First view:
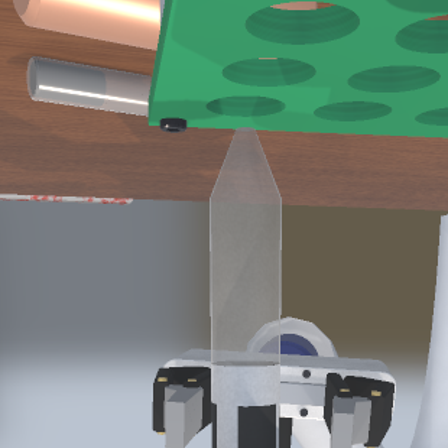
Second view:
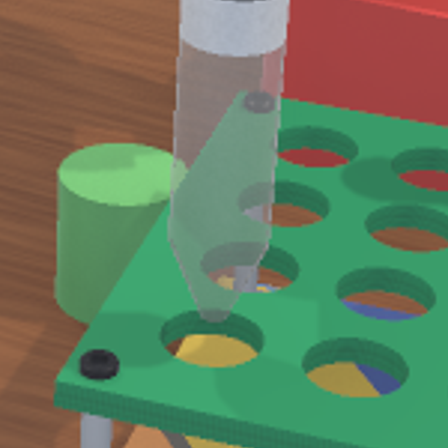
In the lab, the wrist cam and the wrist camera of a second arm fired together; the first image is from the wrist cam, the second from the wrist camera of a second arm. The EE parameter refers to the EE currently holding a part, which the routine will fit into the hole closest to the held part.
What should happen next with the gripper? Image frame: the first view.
It's lined up and straight, so slide it straight in.
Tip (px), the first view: [245, 129]
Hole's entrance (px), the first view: [245, 106]
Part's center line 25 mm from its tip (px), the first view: [245, 248]
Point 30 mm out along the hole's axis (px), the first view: [245, 250]
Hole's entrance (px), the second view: [212, 337]
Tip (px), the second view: [213, 315]
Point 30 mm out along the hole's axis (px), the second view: [223, 178]
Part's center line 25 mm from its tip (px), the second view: [222, 182]
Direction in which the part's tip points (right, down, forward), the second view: [-0.05, 0.89, 0.45]
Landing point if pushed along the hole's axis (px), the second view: [211, 338]
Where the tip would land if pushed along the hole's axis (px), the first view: [245, 107]
